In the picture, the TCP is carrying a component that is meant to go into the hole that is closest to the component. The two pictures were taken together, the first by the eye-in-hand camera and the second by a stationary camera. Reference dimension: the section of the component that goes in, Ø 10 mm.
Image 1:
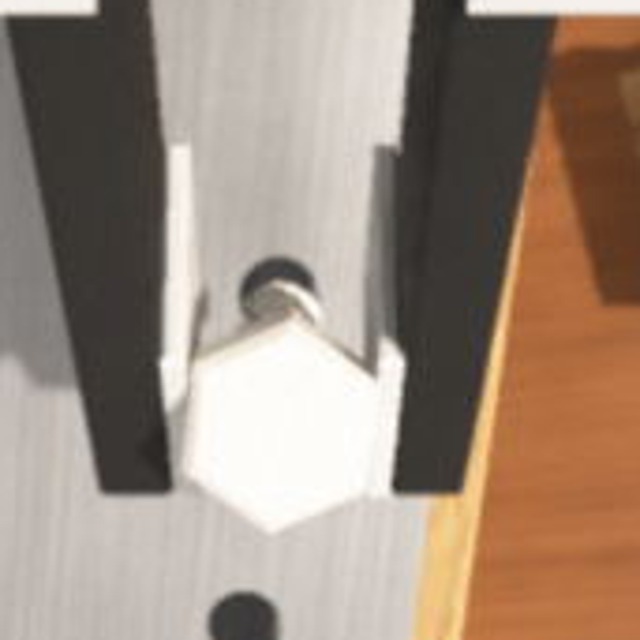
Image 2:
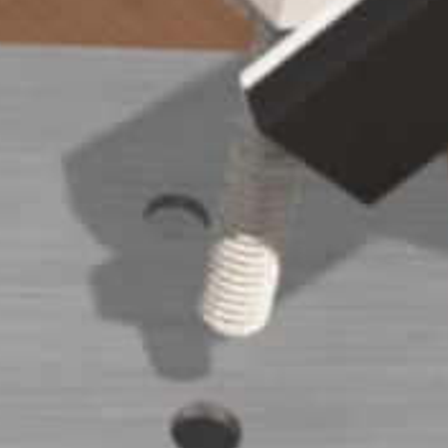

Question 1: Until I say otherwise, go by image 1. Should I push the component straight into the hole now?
Yes. It's lined up and straight, so slide it straight in.
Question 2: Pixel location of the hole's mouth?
(278, 297)
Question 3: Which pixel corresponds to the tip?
(278, 323)
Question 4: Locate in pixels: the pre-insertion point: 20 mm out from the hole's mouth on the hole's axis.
(278, 316)
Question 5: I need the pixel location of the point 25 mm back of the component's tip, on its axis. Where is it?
(278, 354)
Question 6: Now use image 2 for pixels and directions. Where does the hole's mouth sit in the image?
(206, 430)
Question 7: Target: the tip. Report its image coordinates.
(233, 310)
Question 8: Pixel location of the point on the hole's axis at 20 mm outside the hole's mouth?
(225, 344)
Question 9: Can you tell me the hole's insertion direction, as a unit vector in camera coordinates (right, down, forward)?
[-0.17, 0.70, 0.69]
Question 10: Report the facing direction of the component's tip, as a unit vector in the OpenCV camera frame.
[-0.17, 0.70, 0.69]
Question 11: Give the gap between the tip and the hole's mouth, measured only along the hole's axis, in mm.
27.4
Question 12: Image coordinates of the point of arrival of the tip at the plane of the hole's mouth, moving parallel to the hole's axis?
(207, 430)
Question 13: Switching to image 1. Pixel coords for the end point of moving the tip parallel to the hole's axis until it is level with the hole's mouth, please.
(278, 296)
